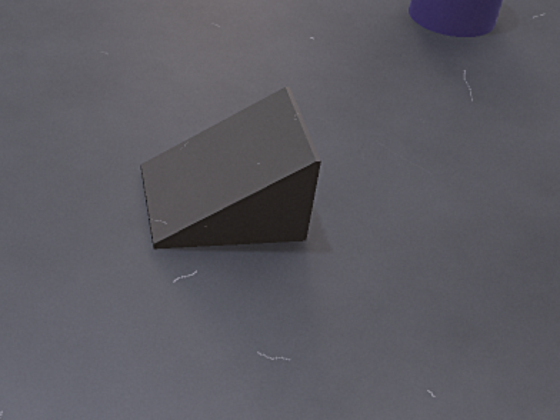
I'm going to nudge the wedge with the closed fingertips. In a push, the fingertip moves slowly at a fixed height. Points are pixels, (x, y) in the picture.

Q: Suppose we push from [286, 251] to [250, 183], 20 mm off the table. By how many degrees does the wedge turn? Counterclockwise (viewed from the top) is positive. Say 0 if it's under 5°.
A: 0
